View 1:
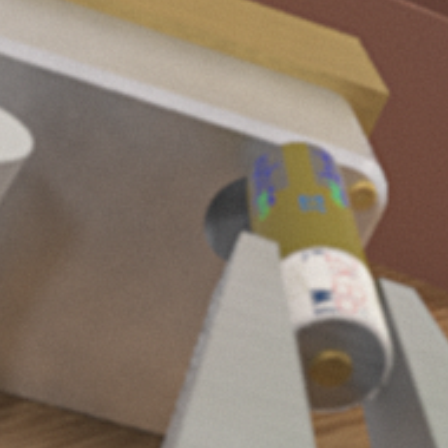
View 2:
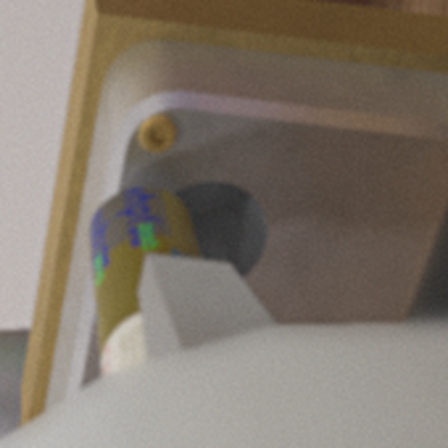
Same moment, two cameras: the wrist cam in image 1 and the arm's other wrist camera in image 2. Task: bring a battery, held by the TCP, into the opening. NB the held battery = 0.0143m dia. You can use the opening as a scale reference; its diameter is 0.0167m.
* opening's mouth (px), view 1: [255, 222]
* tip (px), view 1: [294, 184]
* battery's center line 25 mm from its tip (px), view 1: [309, 262]
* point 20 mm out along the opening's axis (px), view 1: [269, 283]
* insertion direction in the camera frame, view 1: [0.01, -0.57, 0.82]
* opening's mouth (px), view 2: [207, 237]
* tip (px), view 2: [140, 234]
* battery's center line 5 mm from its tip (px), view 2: [143, 250]
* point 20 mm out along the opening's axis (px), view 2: [226, 296]
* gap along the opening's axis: 5.6 mm
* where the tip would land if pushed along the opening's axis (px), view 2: [137, 219]
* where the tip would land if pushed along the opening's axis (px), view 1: [289, 169]
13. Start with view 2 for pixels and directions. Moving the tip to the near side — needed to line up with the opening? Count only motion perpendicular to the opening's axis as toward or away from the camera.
no
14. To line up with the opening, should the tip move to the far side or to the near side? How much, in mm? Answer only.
far side, 5.7 mm
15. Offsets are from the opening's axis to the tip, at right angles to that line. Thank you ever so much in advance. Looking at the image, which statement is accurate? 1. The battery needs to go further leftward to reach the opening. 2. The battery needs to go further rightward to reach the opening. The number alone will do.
2
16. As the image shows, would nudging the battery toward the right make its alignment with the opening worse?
No
